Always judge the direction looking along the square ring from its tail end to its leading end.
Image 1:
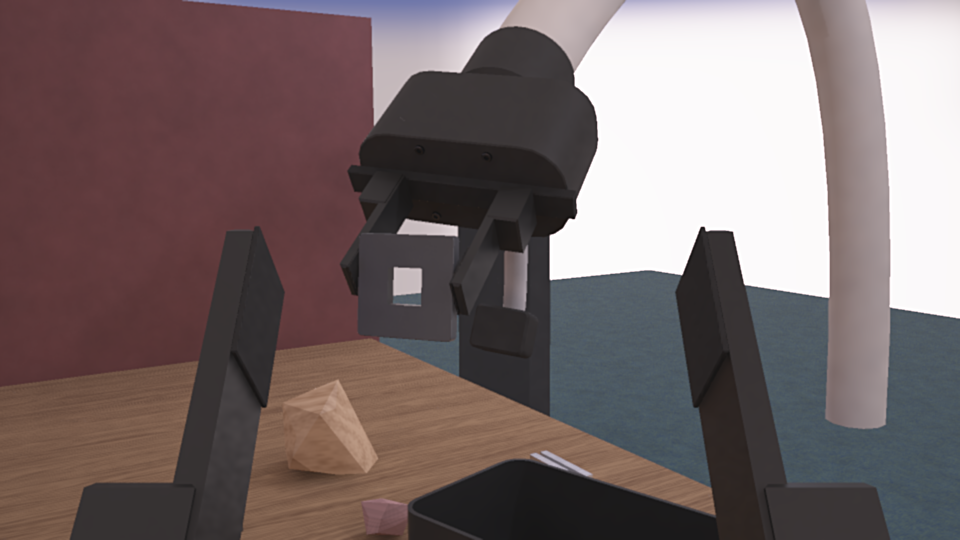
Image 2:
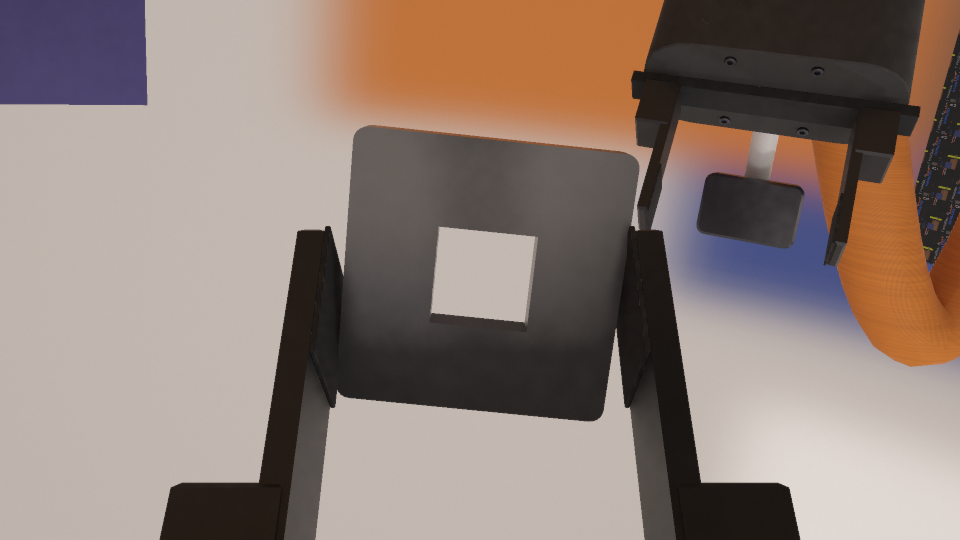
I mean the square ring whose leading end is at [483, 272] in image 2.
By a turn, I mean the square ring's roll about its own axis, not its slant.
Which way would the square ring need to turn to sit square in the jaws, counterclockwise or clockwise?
counterclockwise
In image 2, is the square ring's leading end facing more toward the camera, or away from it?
away
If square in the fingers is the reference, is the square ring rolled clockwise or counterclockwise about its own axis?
clockwise
